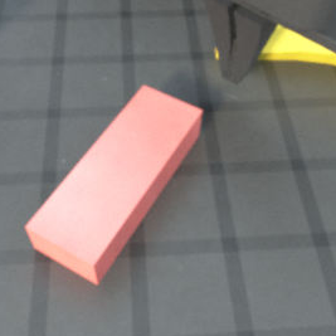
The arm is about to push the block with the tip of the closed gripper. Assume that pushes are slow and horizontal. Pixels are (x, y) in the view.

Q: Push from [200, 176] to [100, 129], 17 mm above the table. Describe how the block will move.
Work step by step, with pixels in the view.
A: In the view, it goes mostly left.
The center of mass is at [122, 175]. Projected to the push's height, it's at [122, 169].
The push's line passes above the center of mass.
Pushing left, above the center of mass, turns it counterclockwise.
Answer: It slides, and turns counterclockwise by about 45° (seen from above).
